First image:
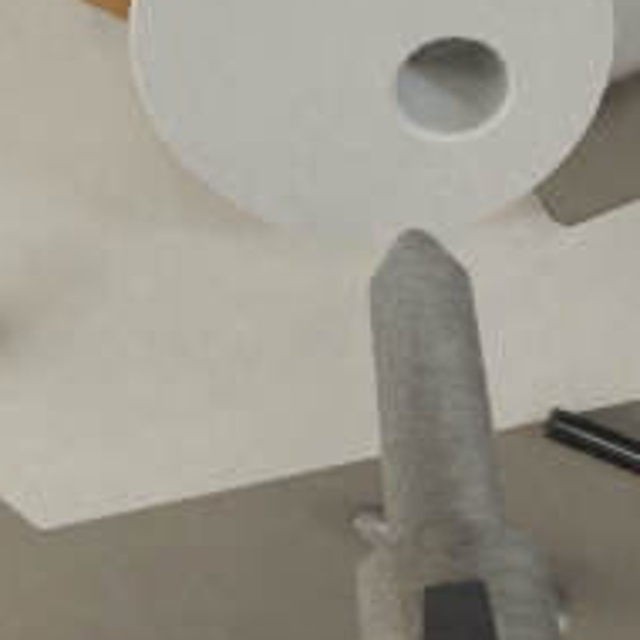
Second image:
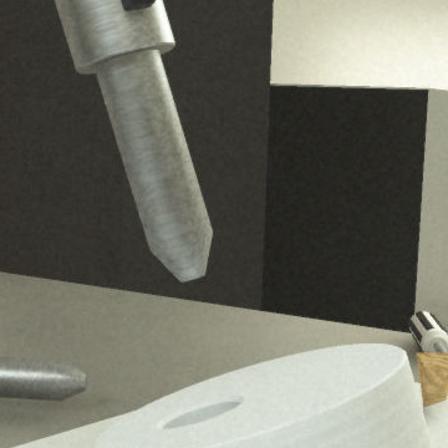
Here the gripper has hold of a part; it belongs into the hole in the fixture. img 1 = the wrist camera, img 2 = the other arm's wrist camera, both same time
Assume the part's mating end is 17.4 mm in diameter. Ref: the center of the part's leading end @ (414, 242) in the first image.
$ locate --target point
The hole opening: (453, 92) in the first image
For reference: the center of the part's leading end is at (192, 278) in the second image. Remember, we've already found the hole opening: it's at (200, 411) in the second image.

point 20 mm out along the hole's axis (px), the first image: (466, 166)
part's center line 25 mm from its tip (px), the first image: (428, 360)
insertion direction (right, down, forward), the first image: [-0.15, -0.85, 0.51]
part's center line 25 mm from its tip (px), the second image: (165, 188)
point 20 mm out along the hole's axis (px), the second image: (178, 340)
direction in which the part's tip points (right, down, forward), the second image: [0.28, 0.95, 0.11]
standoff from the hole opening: 33.8 mm
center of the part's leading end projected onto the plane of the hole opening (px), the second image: (229, 396)
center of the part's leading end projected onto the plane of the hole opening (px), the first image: (397, 111)

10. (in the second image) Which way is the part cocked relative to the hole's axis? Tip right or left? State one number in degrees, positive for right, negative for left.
0

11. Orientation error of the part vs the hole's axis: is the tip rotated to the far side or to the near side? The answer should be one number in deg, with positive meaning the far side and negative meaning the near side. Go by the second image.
-1

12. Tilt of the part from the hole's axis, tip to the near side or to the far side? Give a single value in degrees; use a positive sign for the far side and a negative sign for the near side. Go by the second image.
-1

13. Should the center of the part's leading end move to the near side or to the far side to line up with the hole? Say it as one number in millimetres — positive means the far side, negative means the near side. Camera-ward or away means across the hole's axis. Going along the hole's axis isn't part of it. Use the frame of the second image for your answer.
-7.6

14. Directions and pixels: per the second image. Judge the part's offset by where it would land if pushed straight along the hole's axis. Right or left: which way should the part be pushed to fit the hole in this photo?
It should be pushed to the left.

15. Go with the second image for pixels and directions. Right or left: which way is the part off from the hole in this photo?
It's off to the right.
